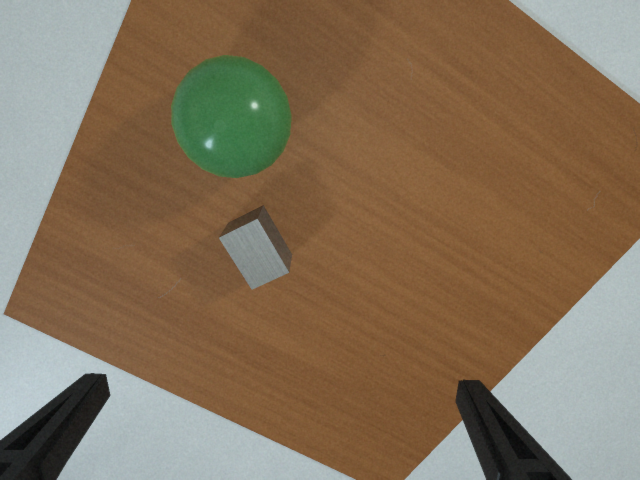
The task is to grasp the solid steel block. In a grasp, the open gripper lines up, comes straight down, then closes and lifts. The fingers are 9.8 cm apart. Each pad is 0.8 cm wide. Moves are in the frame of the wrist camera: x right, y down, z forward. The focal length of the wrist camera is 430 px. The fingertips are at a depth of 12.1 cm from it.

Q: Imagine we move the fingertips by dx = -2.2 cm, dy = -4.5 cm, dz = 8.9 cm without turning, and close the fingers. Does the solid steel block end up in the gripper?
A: Yes

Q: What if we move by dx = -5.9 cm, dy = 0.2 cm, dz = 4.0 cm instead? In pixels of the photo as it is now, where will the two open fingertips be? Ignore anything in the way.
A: [4, 354] and [265, 359]

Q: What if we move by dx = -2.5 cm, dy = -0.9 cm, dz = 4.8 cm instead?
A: [103, 319] and [353, 323]

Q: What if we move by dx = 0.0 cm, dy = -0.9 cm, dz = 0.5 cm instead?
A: [117, 346] and [450, 352]
